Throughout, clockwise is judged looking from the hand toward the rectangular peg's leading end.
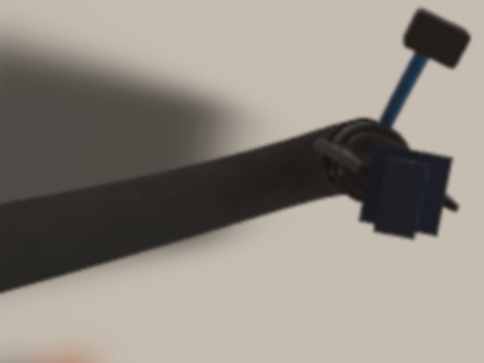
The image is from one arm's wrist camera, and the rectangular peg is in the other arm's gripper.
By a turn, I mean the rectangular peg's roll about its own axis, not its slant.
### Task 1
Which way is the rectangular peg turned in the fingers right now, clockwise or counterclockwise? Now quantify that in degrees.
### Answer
clockwise, 12°
